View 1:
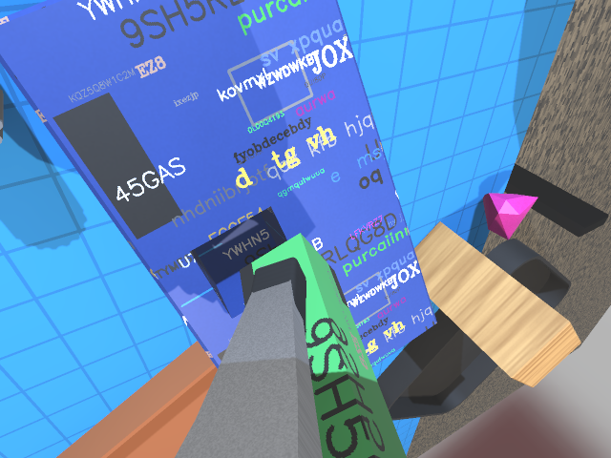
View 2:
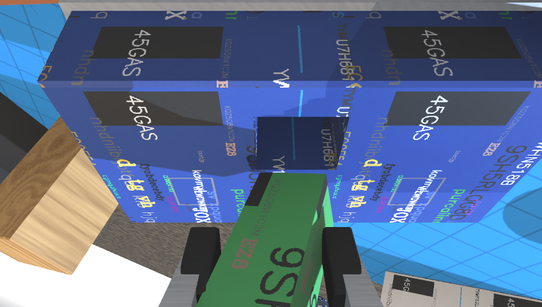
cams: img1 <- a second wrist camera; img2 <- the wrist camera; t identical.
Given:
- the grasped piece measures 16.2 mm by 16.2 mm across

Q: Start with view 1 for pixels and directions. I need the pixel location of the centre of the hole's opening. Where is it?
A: (250, 264)
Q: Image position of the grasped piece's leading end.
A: (288, 267)
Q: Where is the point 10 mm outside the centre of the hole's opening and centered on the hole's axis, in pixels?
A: (262, 280)
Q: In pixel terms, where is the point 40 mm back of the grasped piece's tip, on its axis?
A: (336, 443)
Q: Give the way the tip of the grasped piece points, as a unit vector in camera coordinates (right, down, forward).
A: [-0.23, -0.65, 0.72]
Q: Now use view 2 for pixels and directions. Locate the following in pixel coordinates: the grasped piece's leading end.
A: (298, 196)
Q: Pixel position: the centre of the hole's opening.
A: (298, 145)
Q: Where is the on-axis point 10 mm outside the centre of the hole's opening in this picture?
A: (300, 179)
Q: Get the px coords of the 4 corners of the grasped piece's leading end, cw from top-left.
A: (265, 172), (323, 174), (330, 218), (276, 215)
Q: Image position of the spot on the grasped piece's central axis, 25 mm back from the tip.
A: (270, 280)
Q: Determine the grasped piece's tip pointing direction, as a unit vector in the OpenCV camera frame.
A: [0.28, -0.59, 0.76]
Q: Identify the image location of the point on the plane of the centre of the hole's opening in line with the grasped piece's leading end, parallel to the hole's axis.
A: (296, 160)
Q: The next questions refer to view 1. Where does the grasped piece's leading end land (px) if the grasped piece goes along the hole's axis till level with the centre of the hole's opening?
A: (273, 251)
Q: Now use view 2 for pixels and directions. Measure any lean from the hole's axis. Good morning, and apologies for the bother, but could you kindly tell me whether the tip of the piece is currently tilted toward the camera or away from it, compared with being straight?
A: Away
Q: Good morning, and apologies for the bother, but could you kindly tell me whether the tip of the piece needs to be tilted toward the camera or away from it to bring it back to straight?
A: Toward
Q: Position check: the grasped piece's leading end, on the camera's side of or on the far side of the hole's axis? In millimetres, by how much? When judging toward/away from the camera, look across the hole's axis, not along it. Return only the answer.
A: far side, 6.4 mm
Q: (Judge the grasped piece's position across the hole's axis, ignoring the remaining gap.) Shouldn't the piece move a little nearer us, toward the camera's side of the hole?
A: Yes
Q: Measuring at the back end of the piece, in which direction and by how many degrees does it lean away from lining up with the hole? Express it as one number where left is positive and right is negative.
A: +15°
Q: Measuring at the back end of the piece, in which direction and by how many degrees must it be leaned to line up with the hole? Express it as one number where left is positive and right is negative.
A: -15°
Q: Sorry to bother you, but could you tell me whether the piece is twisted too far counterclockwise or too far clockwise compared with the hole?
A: Counterclockwise
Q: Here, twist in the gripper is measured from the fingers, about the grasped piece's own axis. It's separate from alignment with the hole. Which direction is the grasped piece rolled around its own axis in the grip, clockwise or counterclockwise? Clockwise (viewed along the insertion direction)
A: counterclockwise
